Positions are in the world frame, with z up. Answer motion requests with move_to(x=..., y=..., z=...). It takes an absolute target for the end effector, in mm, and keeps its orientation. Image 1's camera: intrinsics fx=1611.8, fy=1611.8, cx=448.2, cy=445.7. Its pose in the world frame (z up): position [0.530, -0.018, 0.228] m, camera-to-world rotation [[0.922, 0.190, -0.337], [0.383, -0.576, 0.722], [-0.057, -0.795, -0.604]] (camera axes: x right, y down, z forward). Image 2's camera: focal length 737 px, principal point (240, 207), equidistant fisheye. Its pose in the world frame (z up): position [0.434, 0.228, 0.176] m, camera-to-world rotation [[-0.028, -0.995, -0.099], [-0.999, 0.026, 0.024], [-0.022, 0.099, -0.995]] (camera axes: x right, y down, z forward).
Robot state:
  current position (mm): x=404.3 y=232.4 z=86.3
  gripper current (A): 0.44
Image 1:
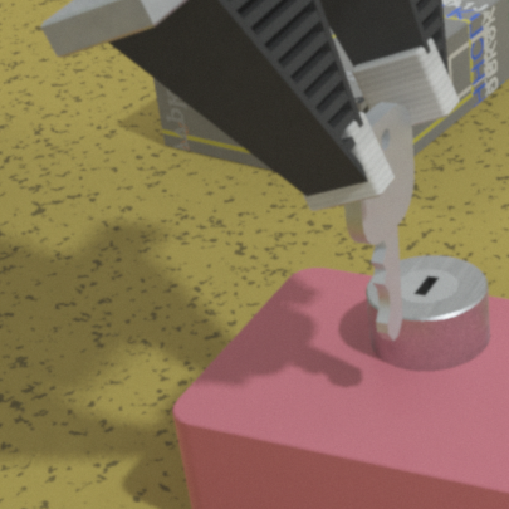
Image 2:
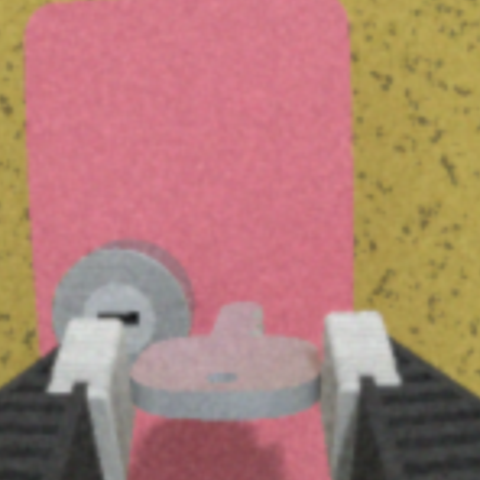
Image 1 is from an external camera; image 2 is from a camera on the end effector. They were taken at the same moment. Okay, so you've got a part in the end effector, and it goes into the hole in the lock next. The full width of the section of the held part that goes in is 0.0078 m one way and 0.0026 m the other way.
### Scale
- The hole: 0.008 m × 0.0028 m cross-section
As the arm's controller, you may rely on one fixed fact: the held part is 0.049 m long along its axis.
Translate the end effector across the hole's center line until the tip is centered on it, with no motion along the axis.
move_to(x=402.1, y=256.3, z=86.3)
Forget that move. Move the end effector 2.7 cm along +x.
move_to(x=431.3, y=232.4, z=86.3)
